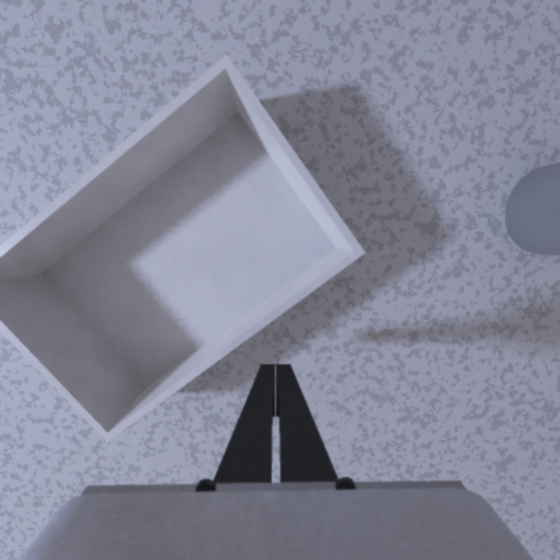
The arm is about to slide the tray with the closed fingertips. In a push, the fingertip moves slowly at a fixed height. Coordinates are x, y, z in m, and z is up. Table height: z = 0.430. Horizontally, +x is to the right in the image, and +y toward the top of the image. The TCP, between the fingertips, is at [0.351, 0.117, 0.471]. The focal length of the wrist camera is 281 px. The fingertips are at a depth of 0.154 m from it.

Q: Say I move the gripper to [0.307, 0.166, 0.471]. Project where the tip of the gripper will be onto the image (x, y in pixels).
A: [190, 283]

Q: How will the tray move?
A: It slides along with almost no turn.

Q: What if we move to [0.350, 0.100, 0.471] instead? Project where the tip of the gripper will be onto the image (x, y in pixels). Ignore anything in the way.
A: [273, 398]
